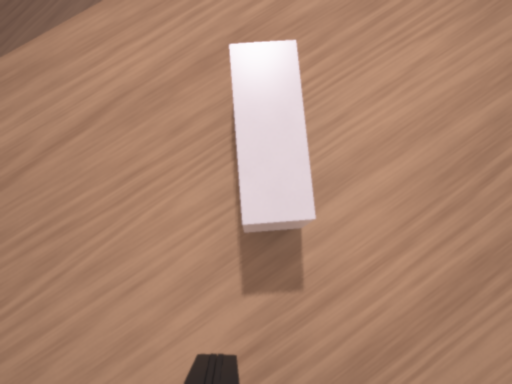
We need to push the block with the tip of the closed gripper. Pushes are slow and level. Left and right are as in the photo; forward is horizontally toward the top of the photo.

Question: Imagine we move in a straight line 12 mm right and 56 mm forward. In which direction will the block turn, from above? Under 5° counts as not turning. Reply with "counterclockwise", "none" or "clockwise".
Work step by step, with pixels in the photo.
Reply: The push goes from (217, 360) to (255, 192).
In the photo, it goes mostly up.
The center of mass is at (268, 143). Projected to the push's height, it's at (269, 138).
The push's line passes through the center of mass.
Pushing up, through the center of mass, slides it with almost no turn.
Answer: none
